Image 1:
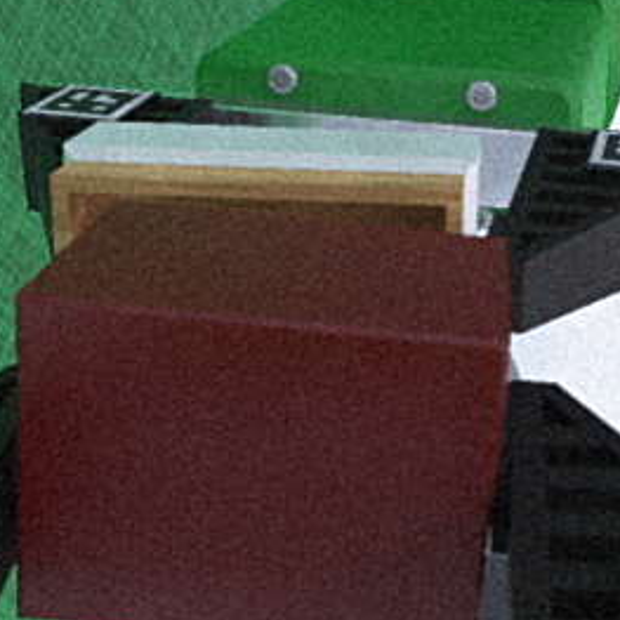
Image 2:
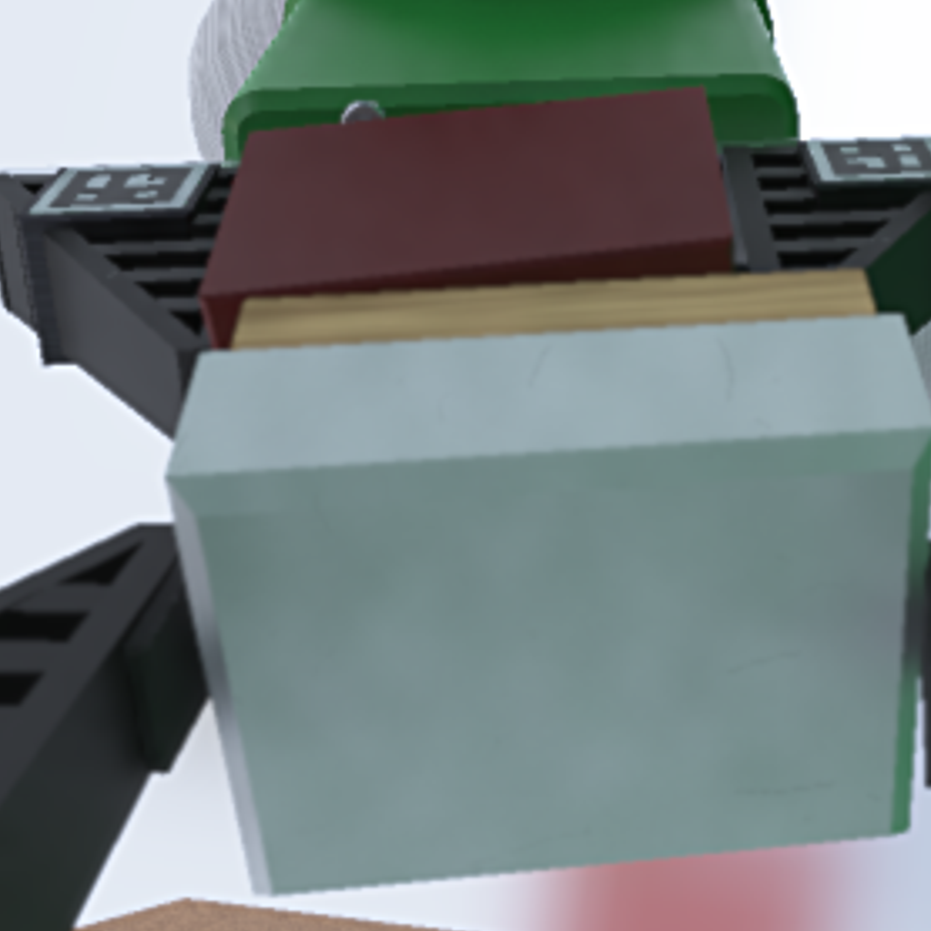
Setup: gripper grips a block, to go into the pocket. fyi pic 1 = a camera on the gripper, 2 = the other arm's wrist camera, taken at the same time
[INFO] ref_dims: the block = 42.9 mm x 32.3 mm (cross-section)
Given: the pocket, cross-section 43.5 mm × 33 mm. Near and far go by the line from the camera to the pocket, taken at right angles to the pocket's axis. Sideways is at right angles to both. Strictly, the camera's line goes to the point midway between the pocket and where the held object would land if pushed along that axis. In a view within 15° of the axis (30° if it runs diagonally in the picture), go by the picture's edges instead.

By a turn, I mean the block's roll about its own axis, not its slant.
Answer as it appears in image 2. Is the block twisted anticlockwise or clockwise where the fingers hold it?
Anticlockwise

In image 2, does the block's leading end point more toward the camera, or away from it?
Toward

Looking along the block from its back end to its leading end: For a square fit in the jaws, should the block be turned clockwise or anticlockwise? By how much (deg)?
4° anticlockwise

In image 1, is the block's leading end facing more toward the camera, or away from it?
Away
